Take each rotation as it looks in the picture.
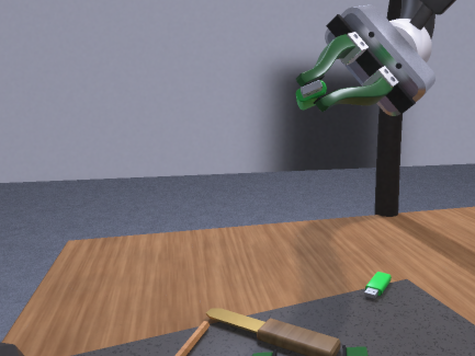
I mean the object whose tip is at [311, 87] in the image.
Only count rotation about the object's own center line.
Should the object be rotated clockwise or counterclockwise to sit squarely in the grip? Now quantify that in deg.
Counterclockwise, 16°

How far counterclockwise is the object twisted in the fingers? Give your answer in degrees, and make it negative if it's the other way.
-16
